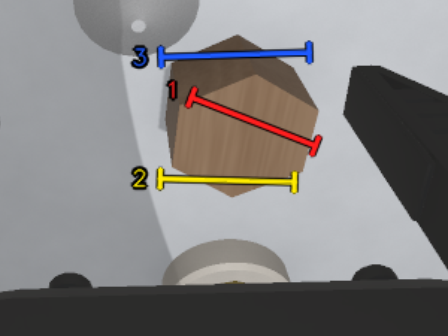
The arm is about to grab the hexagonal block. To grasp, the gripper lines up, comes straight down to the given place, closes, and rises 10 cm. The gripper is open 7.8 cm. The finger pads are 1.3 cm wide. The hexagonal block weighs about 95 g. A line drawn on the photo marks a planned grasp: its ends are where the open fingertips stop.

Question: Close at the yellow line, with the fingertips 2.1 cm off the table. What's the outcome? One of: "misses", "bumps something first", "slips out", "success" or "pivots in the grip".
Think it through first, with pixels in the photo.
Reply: Open fingertips: [160, 178] and [294, 182]
Way in: clear.
The fingers overlap it by 1.7 cm from their tips.
They meet a corner or a slope.
That's too steep for friction to hold.
Answer: slips out
